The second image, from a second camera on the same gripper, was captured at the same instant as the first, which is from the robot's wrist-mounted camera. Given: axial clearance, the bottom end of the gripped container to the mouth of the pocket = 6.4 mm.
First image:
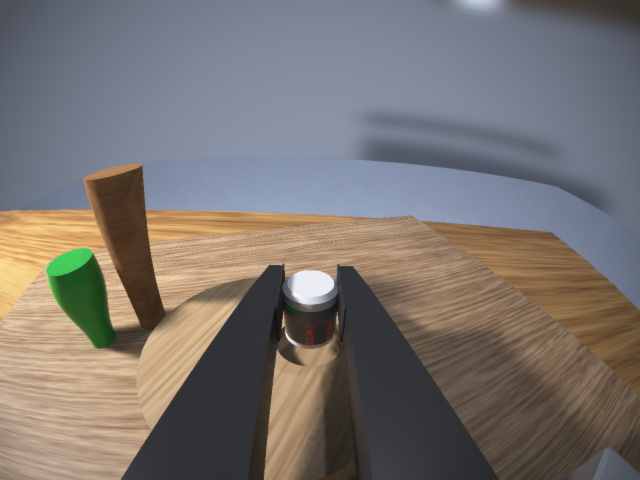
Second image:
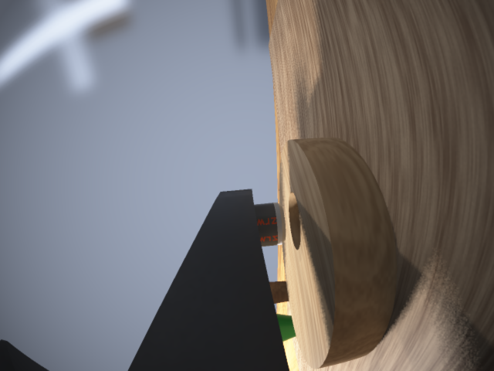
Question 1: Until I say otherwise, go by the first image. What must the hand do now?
It's lined up and straight, so guide it straight in.
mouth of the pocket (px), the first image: [309, 340]
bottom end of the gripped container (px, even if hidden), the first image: [310, 333]
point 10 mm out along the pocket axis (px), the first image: [309, 325]
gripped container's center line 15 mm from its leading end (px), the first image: [310, 308]
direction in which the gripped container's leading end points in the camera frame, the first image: [-0.03, 0.90, 0.44]
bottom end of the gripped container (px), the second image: [282, 223]
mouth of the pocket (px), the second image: [294, 220]
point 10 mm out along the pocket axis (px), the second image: [275, 222]
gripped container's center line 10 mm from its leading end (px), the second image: [264, 225]
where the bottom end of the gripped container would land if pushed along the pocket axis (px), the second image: [294, 221]
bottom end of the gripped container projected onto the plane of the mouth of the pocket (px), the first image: [310, 343]
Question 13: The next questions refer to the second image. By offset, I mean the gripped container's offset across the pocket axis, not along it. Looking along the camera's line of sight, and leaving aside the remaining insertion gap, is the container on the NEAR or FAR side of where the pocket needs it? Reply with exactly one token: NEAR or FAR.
NEAR
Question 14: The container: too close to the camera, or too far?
Too close
